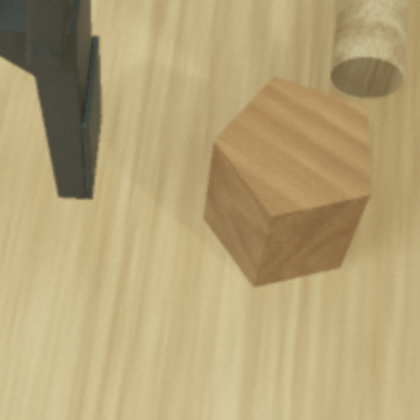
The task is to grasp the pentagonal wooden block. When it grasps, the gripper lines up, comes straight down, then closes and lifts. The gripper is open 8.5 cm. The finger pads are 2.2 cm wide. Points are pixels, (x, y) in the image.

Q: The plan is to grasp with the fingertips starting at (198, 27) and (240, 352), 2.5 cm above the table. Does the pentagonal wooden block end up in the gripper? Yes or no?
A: Yes
